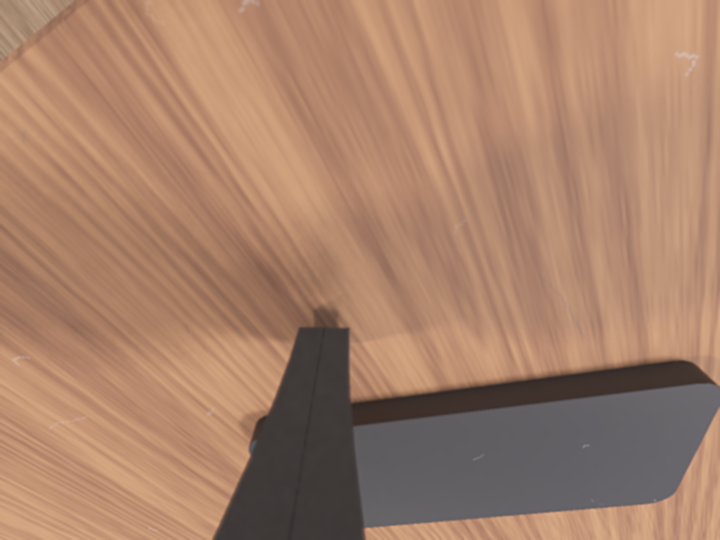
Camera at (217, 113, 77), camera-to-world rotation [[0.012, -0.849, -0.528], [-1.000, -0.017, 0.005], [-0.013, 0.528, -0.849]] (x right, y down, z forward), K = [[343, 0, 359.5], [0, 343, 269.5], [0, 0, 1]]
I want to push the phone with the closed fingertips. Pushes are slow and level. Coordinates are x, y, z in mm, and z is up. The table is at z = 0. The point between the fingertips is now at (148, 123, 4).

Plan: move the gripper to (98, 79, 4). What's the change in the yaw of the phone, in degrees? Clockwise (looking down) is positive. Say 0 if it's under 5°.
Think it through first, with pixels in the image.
The push goes from (325, 340) to (452, 445).
In the image, it goes mostly right.
The center of mass is at (467, 461).
The push's line passes through the center of mass.
Pushing right, through the center of mass, slides it with almost no turn.
Answer: 0
